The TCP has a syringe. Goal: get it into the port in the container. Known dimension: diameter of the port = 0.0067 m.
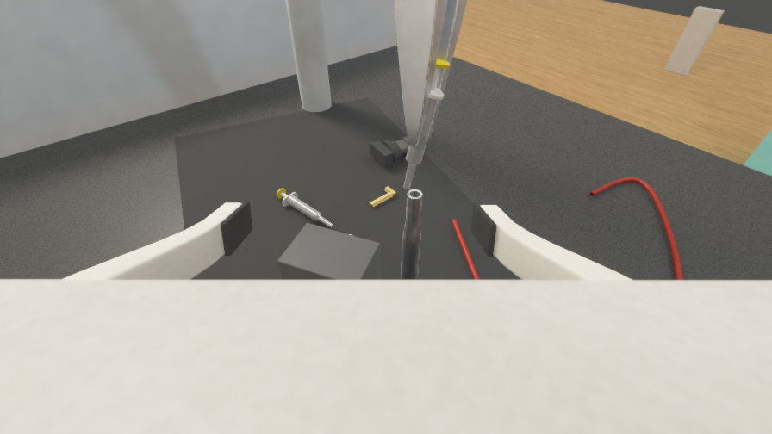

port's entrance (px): (414, 194)
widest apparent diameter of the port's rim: 10 px
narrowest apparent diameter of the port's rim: 6 px
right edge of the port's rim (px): (419, 194)
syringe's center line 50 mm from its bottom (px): (424, 117)
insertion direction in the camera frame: [0.00, 0.73, 0.68]
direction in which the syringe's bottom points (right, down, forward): [-0.17, 0.76, 0.62]
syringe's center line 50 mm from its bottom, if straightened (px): (409, 118)
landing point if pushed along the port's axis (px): (406, 191)

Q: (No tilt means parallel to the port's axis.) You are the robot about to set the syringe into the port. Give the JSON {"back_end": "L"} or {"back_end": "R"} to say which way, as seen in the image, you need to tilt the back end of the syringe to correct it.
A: {"back_end": "L"}

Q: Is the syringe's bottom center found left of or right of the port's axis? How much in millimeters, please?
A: left, 5.7 mm

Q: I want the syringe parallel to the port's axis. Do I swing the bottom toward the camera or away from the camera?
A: away

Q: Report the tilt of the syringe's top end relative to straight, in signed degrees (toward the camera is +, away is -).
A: -5°

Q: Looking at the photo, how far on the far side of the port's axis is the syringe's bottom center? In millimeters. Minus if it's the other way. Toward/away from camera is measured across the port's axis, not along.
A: 2.5

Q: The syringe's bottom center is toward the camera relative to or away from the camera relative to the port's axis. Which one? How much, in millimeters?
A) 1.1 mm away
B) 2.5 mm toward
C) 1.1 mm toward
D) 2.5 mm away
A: D
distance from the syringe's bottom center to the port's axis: 6.2 mm
